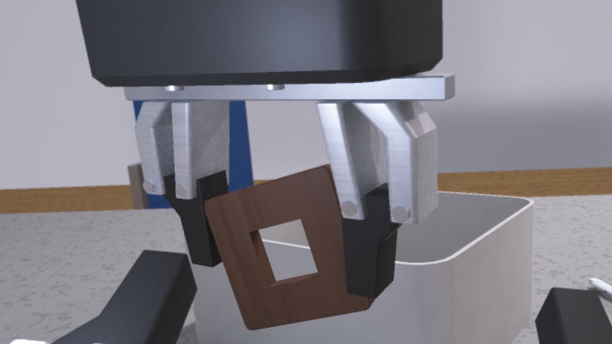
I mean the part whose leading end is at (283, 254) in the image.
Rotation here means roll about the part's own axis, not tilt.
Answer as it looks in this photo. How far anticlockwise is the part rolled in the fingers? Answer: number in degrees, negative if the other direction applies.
17.2
